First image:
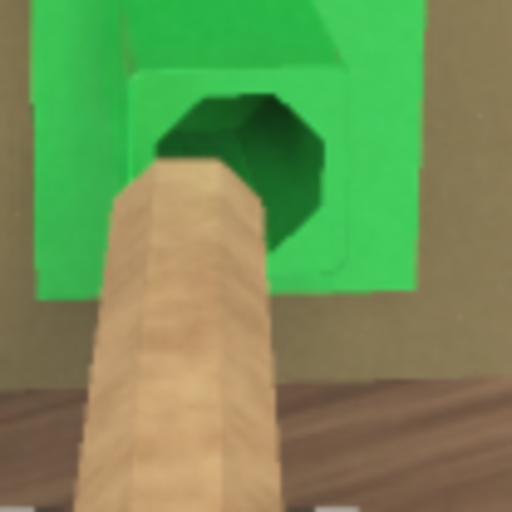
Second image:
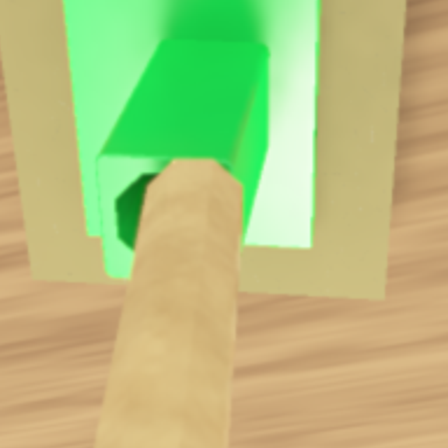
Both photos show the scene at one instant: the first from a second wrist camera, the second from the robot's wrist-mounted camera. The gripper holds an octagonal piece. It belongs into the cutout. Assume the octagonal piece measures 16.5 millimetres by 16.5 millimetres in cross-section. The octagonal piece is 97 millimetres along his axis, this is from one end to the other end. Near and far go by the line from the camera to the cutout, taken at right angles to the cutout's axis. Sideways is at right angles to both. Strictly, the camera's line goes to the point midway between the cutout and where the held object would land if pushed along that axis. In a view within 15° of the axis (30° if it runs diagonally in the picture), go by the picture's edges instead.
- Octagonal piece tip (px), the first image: [187, 229]
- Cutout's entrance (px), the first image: [239, 174]
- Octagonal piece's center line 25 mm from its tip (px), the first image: [185, 317]
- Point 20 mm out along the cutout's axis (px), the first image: [259, 244]
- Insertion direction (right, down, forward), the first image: [-0.05, -0.28, 0.96]
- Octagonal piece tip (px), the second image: [196, 203]
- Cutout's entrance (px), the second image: [166, 221]
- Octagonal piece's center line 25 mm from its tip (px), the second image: [186, 277]
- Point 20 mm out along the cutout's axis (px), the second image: [146, 275]
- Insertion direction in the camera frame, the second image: [0.09, -0.61, 0.79]
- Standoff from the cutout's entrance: 0.27 cm
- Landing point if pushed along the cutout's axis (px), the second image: [198, 196]
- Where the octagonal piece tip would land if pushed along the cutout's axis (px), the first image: [185, 220]
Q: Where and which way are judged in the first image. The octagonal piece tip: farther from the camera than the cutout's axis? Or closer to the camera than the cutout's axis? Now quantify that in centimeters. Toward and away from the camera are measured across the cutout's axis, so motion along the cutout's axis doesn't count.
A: 0.38 cm farther
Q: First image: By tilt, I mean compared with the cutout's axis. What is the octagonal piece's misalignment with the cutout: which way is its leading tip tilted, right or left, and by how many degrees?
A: Right, 5 degrees
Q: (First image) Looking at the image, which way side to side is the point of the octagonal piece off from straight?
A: Right
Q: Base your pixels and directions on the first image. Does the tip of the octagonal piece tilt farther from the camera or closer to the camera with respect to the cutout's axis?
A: Farther
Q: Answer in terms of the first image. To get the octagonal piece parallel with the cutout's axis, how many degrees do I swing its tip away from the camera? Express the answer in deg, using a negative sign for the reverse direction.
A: -3
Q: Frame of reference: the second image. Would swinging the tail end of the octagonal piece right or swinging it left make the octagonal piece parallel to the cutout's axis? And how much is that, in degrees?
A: 5° left
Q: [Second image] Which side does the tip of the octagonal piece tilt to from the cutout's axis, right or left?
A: Left
